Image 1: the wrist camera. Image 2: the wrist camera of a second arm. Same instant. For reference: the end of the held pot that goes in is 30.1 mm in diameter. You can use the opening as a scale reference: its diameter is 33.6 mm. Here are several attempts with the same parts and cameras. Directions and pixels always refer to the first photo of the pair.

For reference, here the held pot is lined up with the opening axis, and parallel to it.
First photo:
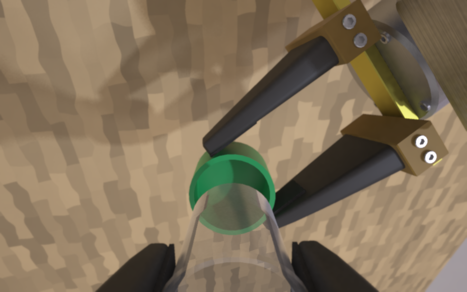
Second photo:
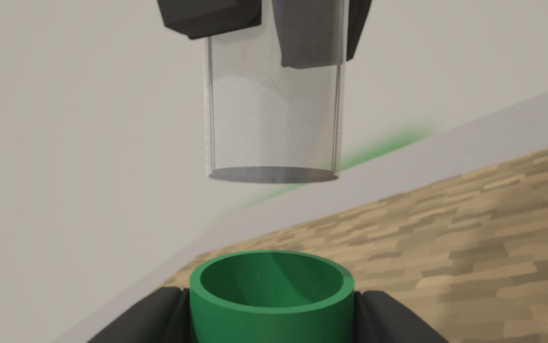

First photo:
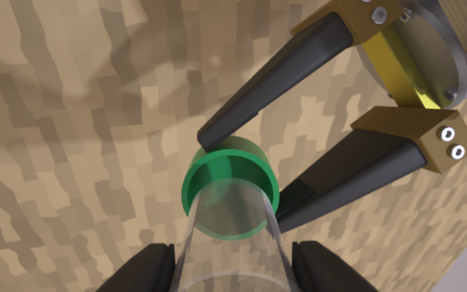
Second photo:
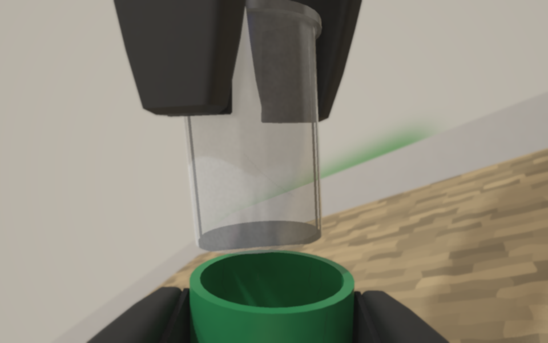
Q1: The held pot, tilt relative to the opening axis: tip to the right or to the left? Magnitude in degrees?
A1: left, 1 degree
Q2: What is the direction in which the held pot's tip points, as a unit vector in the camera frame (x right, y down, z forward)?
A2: [0.00, -0.33, 0.94]

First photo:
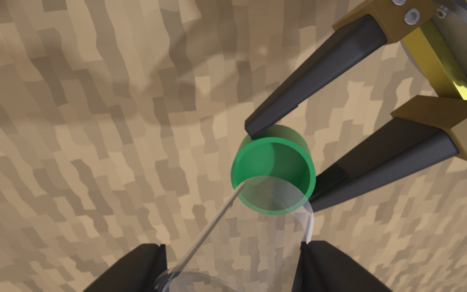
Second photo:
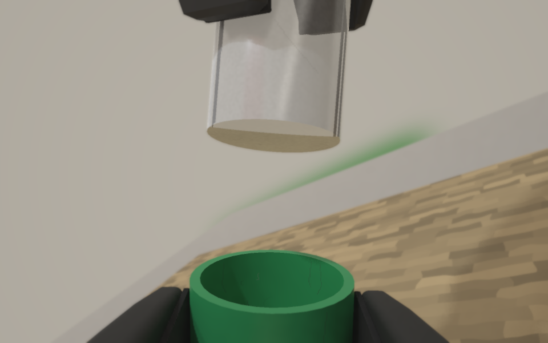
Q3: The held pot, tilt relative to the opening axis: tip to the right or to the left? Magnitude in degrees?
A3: right, 13 degrees
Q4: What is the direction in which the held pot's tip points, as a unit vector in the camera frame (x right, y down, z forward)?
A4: [0.38, -0.38, 0.84]

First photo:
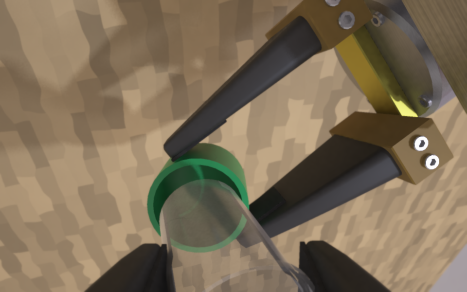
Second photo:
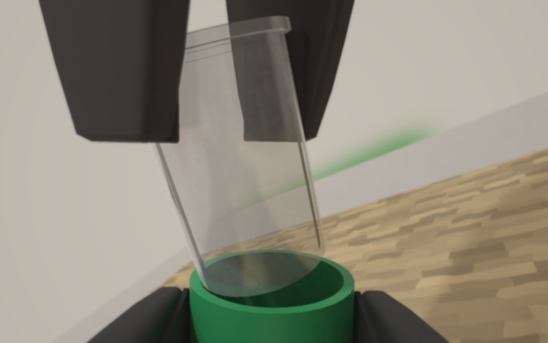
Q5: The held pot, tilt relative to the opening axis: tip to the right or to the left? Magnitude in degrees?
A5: left, 18 degrees
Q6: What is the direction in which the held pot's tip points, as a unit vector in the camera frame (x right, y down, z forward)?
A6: [-0.29, -0.32, 0.90]
